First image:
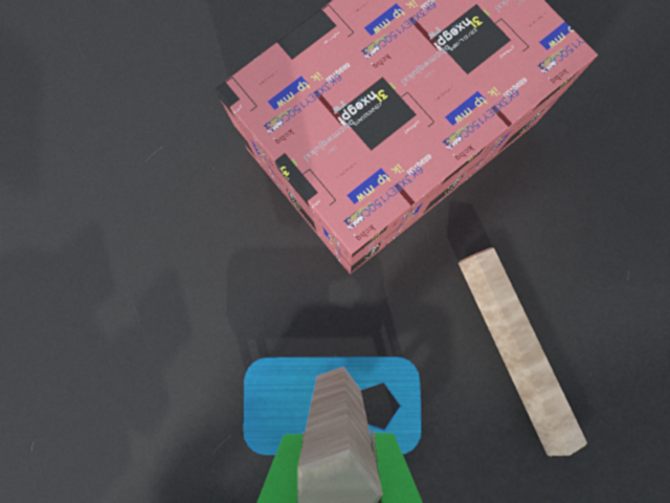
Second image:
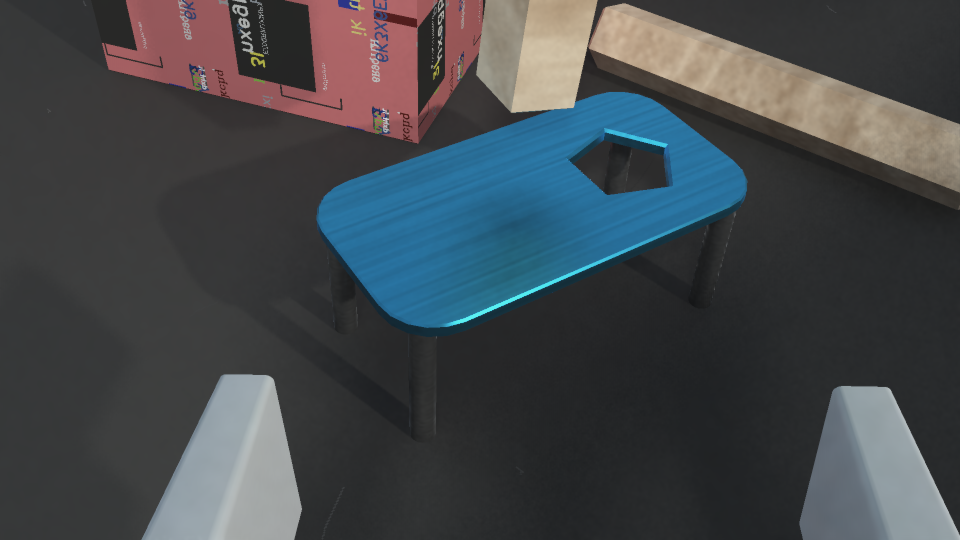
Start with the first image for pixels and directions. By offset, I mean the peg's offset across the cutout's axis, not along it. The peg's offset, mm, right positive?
-17.9 mm

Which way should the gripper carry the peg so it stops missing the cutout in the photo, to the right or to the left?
It should carry it to the right.

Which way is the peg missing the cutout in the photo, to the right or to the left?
It's missing it to the left.

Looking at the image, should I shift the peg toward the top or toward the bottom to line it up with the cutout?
Shift it toward the bottom of the image.

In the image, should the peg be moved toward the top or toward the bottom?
Bottom

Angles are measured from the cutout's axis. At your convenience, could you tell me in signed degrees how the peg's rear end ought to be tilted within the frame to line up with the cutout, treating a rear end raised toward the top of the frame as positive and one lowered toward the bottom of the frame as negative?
+6°

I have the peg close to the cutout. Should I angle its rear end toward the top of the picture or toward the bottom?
Top
